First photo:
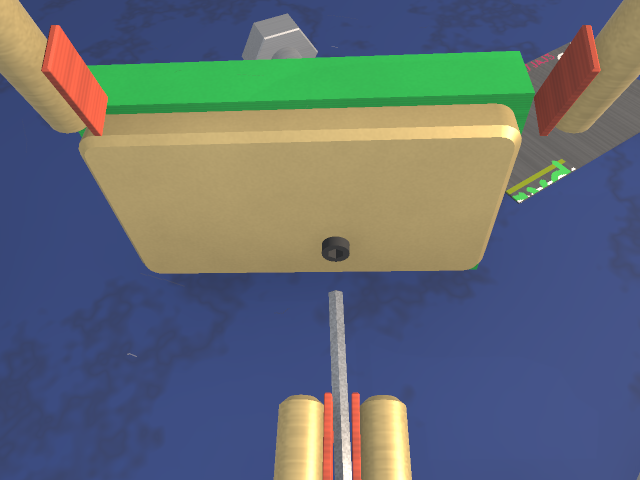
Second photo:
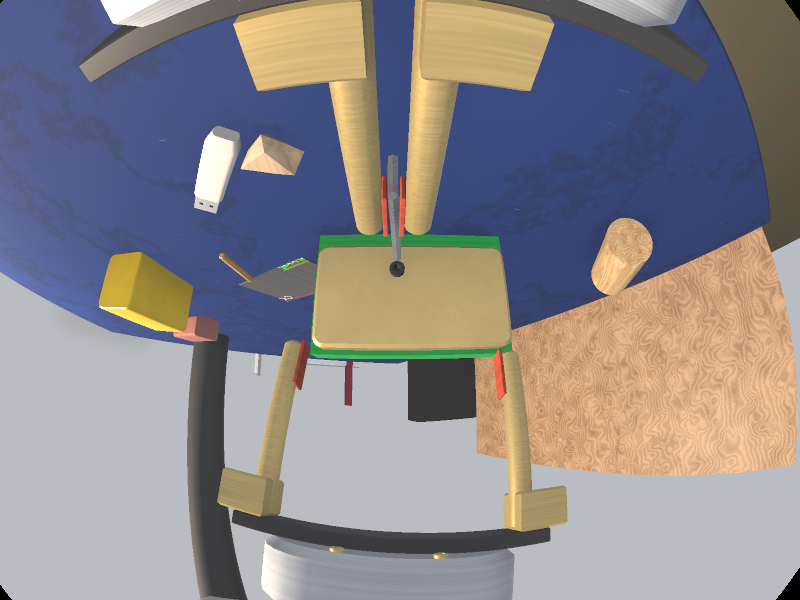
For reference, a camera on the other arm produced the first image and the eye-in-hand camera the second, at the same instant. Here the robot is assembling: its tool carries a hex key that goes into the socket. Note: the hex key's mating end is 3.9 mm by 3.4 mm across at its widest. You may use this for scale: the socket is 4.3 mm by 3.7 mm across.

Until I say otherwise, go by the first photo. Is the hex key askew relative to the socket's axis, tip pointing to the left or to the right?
left
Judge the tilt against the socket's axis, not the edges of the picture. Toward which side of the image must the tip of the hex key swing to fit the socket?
Right
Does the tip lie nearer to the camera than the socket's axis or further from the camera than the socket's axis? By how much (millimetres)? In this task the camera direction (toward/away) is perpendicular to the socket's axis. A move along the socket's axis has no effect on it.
nearer, 0.5 mm
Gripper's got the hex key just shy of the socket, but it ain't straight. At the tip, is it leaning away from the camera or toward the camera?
Toward
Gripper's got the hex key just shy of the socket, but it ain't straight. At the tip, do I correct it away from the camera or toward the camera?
Away
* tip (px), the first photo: [335, 293]
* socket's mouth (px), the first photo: [335, 253]
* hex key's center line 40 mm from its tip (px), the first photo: [343, 471]
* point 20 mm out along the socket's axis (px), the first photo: [335, 323]
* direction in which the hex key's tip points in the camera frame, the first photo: [-0.02, -0.82, 0.57]
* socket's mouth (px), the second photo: [397, 267]
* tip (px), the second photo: [397, 257]
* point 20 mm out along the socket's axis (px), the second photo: [397, 248]
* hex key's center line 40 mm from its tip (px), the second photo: [393, 198]
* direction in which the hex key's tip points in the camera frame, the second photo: [0.04, 0.37, 0.93]
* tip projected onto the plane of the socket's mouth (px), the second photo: [397, 268]
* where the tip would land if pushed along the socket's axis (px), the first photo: [335, 252]
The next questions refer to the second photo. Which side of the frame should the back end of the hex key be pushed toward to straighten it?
Right
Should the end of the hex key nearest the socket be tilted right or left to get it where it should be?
left
